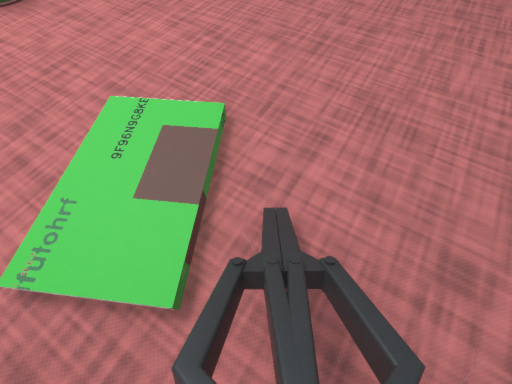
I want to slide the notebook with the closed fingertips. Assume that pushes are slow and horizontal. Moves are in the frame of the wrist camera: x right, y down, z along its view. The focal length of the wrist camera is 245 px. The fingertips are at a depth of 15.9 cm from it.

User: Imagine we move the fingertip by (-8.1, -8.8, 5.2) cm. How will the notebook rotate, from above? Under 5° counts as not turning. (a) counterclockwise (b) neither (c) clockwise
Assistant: a
